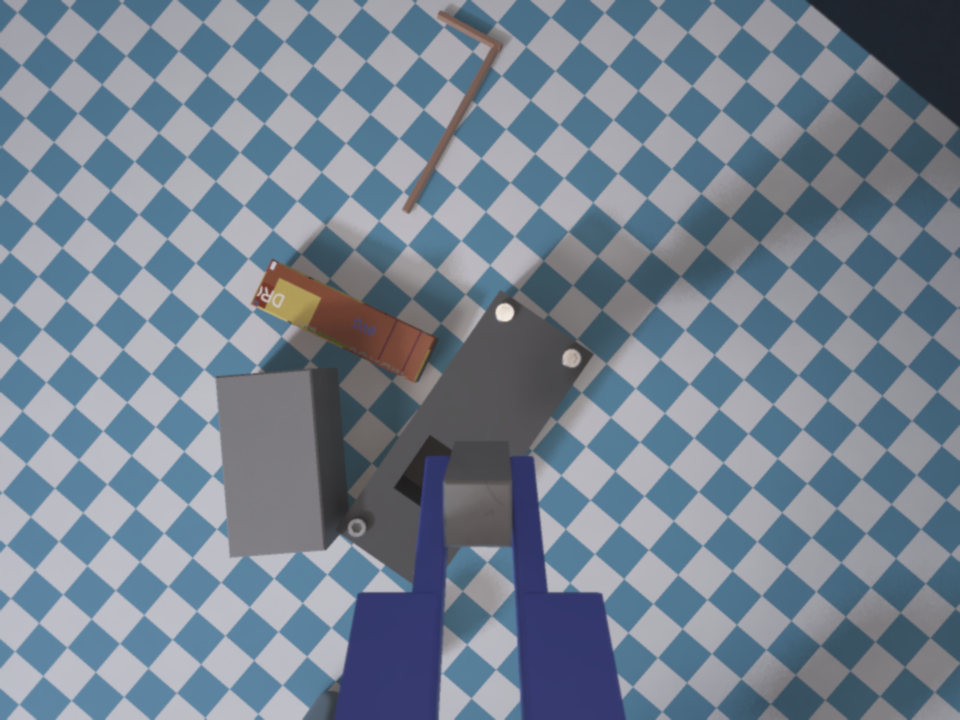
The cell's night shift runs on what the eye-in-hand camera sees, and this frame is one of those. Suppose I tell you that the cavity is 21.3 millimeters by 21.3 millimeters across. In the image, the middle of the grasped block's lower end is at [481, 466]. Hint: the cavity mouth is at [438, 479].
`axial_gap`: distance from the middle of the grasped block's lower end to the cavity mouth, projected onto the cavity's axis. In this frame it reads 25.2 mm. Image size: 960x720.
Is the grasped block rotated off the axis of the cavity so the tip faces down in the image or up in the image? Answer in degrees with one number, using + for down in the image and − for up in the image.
-5.9
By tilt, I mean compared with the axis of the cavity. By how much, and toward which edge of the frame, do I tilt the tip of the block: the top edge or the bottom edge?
5.9° toward the bottom edge
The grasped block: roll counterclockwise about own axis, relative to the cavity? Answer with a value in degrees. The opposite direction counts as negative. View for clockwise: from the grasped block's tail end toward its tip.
34.5
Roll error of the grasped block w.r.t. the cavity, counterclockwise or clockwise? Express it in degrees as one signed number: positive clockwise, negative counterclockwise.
-34.5
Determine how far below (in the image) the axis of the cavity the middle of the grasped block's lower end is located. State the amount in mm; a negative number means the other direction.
-8.9
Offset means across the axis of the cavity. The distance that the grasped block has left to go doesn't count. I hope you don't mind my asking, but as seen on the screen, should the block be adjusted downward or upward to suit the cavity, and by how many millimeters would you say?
Downward, 8.9 mm
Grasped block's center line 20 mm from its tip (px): [479, 488]
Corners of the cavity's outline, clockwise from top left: [429, 434], [483, 471], [446, 524], [393, 487]
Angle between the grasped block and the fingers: 29.8 degrees
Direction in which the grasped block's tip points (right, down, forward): [0.03, -0.10, 0.99]
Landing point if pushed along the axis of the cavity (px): [482, 452]
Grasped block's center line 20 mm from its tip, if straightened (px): [480, 480]
